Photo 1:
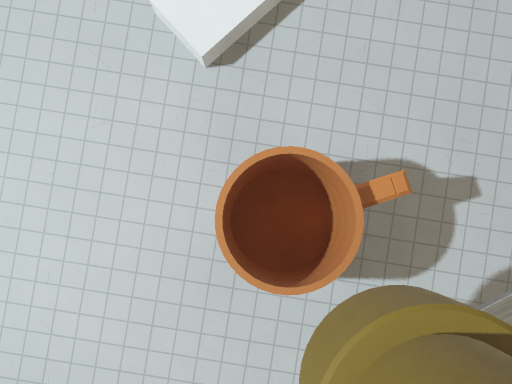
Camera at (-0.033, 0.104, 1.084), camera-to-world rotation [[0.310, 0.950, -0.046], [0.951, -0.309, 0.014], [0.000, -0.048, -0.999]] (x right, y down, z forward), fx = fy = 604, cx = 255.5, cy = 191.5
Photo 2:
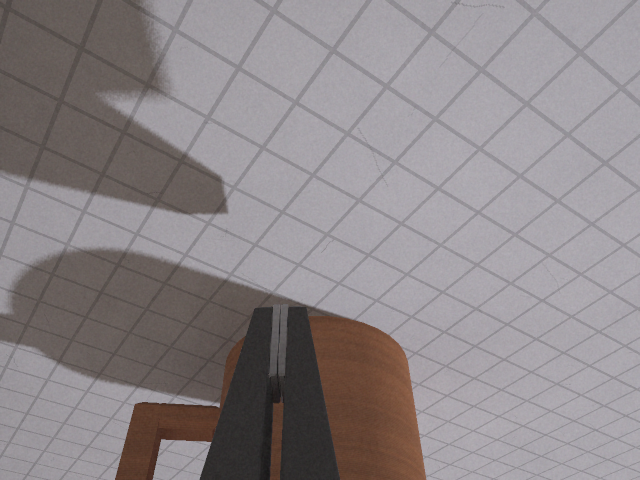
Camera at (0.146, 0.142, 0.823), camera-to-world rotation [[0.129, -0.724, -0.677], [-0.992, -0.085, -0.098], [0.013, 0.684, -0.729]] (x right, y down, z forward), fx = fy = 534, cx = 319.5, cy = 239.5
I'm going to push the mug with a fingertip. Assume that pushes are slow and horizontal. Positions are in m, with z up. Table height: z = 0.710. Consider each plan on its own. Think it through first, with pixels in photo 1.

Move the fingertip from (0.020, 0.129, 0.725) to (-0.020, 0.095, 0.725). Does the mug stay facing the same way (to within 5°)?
Center of mass: (295, 216)
Path: (323, 293) to (248, 246)
Looking along the push, its line passes 0.028 m left of the center of mass.
Pushing on the left turns it clockwise.
Answer: No

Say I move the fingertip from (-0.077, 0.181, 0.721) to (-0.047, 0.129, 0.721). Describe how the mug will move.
Center of mass: (295, 216)
Path: (354, 112) to (288, 185)
Looking along the push, its line passes 0.014 m right of the center of mass.
Pushing on the right turns it counterclockwise.
Answer: It slides, and turns counterclockwise by about 25° (seen from above).
